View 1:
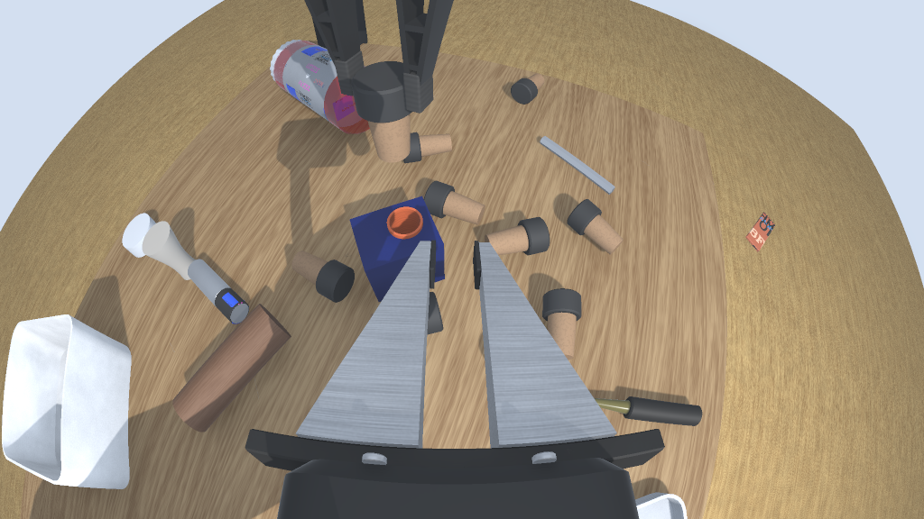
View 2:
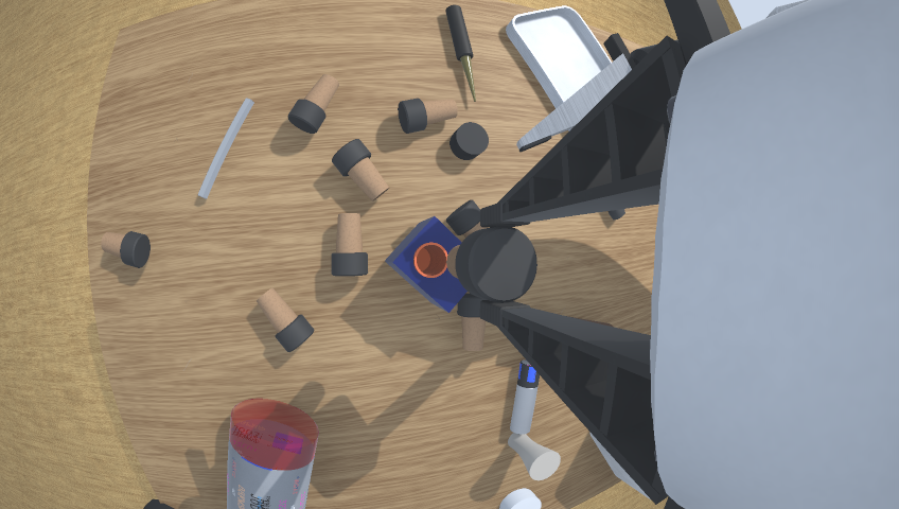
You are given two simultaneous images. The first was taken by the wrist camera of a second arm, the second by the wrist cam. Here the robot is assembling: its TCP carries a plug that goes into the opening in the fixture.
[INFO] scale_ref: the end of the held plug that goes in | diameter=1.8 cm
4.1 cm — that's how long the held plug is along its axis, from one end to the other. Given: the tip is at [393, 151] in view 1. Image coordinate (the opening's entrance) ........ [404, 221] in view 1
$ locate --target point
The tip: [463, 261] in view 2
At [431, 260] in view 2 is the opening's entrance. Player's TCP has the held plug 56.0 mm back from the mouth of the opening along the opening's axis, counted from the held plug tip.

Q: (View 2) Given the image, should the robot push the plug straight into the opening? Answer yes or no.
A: Yes. It's lined up and straight, so push it straight in.
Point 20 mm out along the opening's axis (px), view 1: [401, 199]
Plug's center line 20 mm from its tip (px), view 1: [388, 117]
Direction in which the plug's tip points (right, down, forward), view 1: [-0.04, 0.49, 0.87]
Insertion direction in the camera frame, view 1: [-0.03, 0.49, 0.87]
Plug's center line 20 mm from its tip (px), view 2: [480, 263]
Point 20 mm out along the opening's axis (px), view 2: [440, 260]
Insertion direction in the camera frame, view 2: [-0.30, 0.00, 0.95]
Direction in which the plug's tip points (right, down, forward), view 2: [-0.30, 0.00, 0.96]
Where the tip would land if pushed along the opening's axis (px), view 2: [431, 259]
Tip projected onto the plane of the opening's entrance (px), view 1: [405, 221]
